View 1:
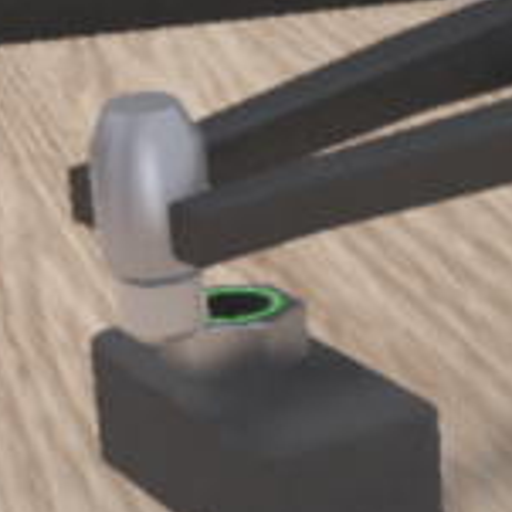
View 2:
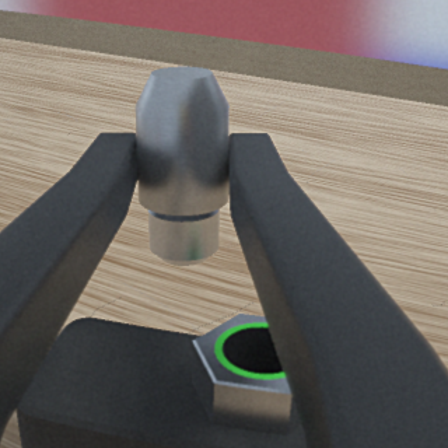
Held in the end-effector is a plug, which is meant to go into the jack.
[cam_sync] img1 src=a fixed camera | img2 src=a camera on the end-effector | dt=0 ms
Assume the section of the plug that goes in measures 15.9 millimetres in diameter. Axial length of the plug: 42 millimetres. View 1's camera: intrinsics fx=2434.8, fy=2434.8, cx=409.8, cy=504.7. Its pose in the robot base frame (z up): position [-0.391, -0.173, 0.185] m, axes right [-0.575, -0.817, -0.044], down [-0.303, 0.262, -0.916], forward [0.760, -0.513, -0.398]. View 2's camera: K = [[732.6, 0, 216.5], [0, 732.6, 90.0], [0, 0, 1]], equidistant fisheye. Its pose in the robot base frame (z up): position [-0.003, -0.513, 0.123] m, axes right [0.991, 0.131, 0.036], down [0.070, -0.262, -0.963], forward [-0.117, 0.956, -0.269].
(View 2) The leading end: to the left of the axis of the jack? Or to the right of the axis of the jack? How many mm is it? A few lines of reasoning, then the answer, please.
Leading end at [184, 255], jack at [263, 349]
Gap along the axis ≈ 6.0 mm
Pushed straight in, it lands at [184, 277]
Its miss has a component of 82.5 px to the left
Scale that way ≈ 4.68 px/mm
Offset = 82.5 / 4.68 = 17.6 mm
So: Left, 17.6 mm
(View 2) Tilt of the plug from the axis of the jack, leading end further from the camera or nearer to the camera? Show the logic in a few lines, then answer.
If it were straight, the plug would be seen about 61° from end-on
It's seen about 64° from end-on
Its top leans 64 - 61 = 3° further from the camera, so its leading end points nearer to the camera
So: Nearer
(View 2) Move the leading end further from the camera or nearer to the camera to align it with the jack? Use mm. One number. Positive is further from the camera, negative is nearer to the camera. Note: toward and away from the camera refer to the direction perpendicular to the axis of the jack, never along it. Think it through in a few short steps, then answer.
View 2: leading end at [184, 255], jack at [263, 349]
View 1: leading end at [165, 331], jack at [230, 304]
Let g be the gap along the axis, d the offset away from view 2's camera, and s the offset to the right in view 2
s ≈ -17.6 mm
In view 2 it looks 20.0 mm out along the axis: 0.81 g + 0.58 d + 0.04 s = 20.0
In view 1 it looks -4.0 mm out along the axis: 0.95 g - 0.19 d + 0.26 s = -4.0
Solving: g = 6.1 mm, d = 27.2 mm
So: -27.2
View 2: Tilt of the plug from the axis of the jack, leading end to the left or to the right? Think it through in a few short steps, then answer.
Leading end at [184, 255]
30 mm back along its center line: [182, 128]
If it were straight, that would be at [187, 130]
The difference has a component of 5.2 px to the left
At about 4.68 px/mm, that's 5.2 / 4.68 = 1.1 mm
Its top leans asin(1.1 / 30) = 2° that way, so its leading end points to the right
So: Right
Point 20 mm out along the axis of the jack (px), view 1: [222, 203]
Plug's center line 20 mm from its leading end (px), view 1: [154, 225]
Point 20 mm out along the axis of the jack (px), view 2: [270, 262]
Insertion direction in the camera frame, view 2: [-0.04, 0.96, 0.27]
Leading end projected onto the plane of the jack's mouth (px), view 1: [167, 363]
